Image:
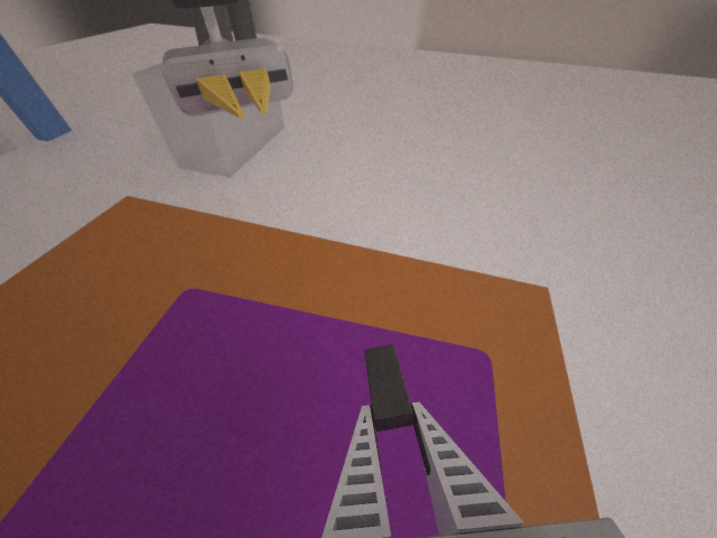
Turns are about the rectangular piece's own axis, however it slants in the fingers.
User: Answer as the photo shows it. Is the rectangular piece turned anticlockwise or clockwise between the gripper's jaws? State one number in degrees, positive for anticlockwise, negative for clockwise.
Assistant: 10
